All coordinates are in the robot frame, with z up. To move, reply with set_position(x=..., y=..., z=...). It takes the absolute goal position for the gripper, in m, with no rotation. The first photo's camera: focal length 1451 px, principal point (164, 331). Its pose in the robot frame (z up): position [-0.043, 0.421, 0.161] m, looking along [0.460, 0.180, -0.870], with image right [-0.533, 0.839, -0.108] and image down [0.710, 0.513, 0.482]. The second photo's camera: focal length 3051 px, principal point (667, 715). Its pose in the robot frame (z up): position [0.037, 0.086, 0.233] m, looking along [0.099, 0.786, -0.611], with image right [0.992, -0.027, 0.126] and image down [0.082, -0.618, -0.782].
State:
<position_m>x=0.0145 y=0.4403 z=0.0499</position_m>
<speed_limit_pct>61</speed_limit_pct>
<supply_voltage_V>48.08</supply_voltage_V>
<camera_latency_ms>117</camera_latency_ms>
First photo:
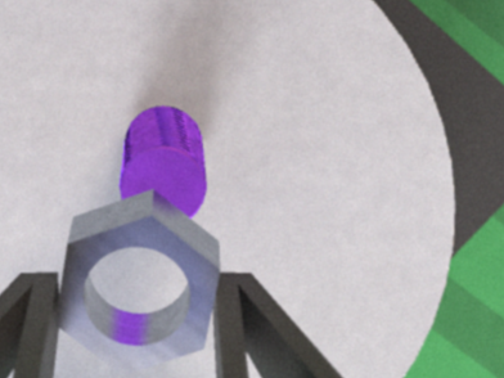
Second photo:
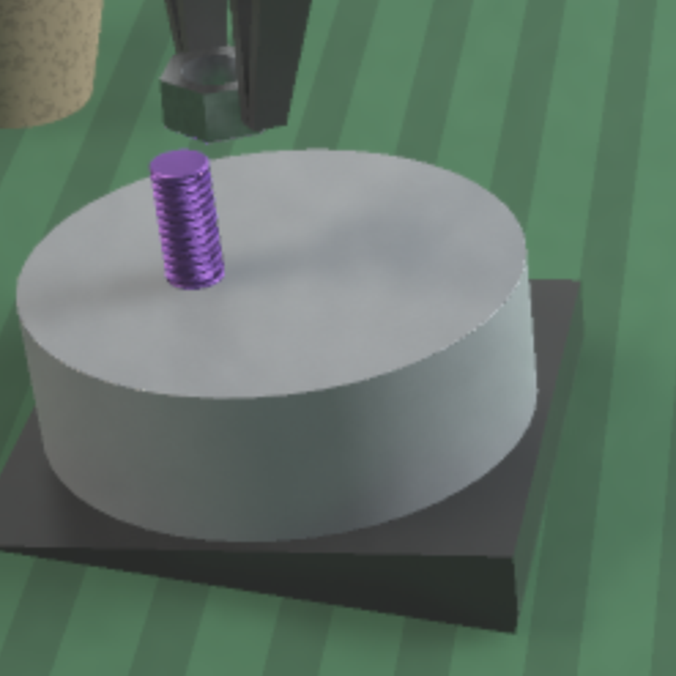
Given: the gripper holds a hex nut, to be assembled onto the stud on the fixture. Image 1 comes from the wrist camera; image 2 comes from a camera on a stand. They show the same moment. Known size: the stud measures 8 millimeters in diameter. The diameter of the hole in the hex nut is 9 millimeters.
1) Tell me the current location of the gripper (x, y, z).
x=0.0145 y=0.4403 z=0.0499

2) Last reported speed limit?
61%

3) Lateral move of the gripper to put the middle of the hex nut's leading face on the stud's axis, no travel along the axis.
set_position(x=0.0087, y=0.4389, z=0.0490)
